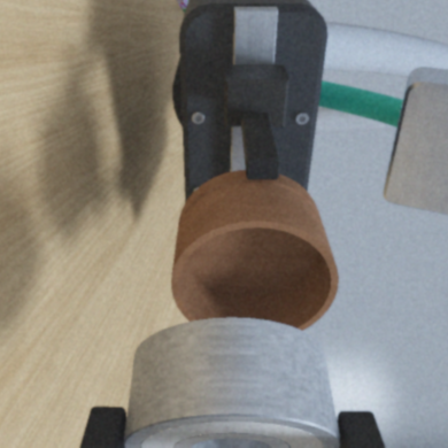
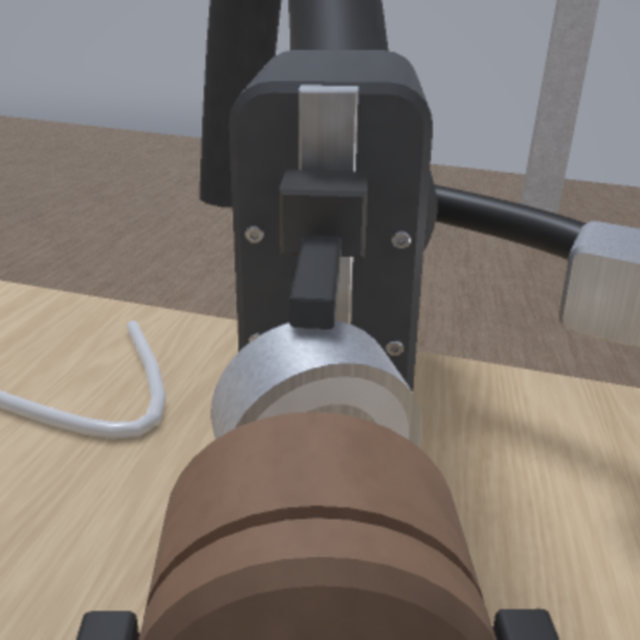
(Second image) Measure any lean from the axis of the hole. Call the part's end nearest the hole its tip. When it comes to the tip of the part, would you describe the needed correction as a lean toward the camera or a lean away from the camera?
Toward
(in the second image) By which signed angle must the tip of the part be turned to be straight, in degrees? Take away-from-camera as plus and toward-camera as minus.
-2°
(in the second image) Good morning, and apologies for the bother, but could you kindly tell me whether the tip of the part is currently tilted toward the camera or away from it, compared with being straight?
Away
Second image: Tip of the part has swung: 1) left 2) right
2
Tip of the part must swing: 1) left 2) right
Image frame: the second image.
1
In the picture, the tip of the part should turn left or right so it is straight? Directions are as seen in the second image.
left
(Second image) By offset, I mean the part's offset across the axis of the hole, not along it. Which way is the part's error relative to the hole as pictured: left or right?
Right
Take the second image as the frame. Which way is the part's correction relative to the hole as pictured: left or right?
Left
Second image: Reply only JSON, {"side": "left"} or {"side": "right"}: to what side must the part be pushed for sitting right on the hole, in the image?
{"side": "left"}
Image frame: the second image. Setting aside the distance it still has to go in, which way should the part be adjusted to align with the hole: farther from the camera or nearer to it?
Nearer
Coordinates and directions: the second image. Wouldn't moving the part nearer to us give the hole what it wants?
Yes
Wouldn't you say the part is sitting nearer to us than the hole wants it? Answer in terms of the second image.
No
